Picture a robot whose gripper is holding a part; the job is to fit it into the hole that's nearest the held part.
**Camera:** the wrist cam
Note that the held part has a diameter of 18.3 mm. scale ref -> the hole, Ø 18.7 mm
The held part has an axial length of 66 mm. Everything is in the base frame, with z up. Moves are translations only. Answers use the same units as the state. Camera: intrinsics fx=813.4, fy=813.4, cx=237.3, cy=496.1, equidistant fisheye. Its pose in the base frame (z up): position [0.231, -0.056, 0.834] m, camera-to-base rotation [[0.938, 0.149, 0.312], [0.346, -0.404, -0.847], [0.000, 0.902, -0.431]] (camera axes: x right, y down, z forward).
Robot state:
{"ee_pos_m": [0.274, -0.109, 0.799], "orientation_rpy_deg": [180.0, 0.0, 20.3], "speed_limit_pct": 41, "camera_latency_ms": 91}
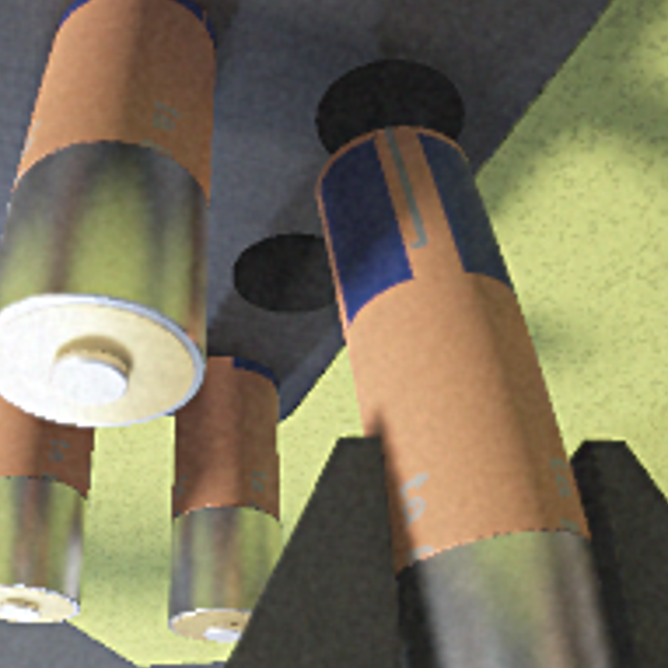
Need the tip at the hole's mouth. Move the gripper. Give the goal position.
[0.274, -0.107, 0.789]
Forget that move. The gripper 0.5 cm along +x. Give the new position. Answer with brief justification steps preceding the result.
Now at [0.274, -0.109, 0.799]
Move by [0.005, 0.000, 0.000]
x: 0.274 + 0.005 = 0.279
y: -0.109 + 0.000 = -0.109
z: 0.799 + 0.000 = 0.799
=> [0.279, -0.109, 0.799]
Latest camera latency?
91 ms
